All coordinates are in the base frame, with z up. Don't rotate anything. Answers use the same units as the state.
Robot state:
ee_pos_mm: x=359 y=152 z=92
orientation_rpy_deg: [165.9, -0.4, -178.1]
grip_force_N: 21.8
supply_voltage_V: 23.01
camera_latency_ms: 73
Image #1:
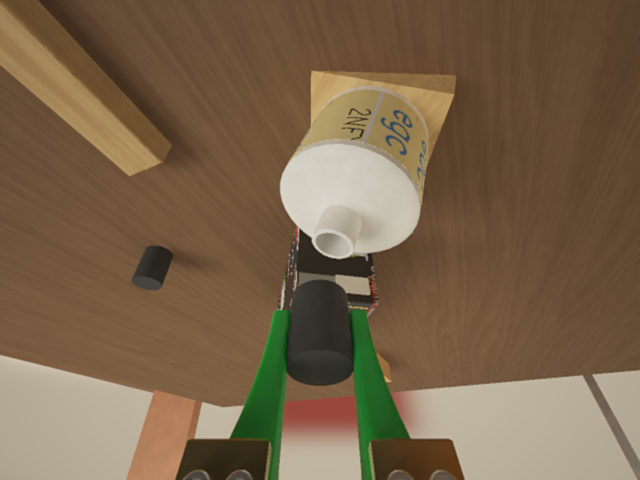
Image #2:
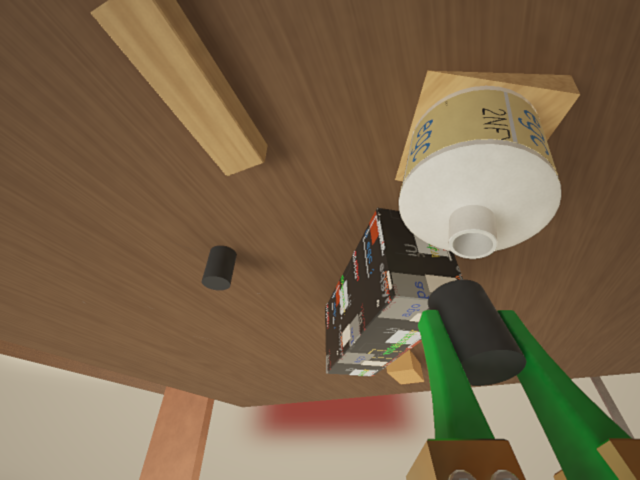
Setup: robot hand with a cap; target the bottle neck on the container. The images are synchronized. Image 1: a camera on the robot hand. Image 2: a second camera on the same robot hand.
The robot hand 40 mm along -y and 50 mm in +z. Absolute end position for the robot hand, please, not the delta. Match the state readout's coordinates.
x=359 y=112 z=142
